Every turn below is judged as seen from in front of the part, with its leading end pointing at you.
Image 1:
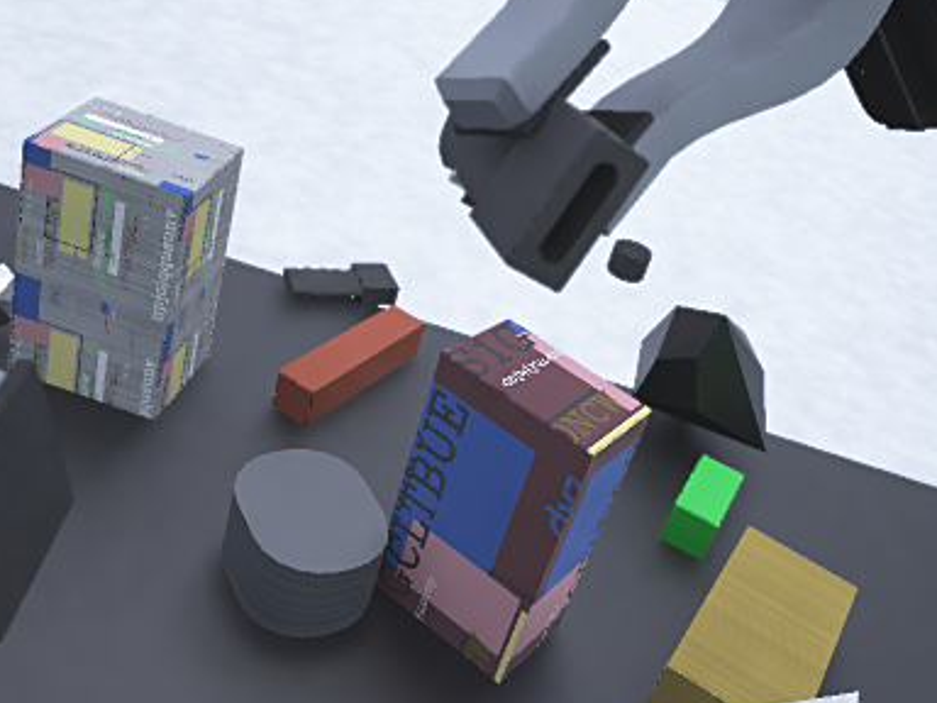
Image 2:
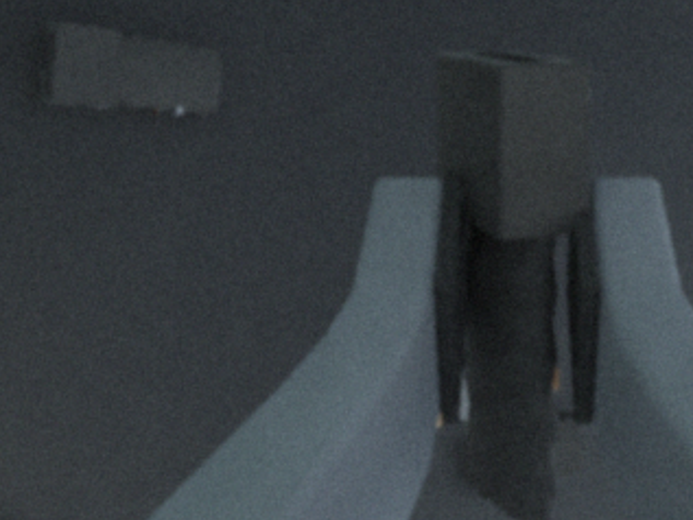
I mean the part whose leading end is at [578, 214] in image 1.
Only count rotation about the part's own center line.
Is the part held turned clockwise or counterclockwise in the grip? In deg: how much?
21° counterclockwise
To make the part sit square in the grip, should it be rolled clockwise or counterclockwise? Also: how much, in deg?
21° clockwise
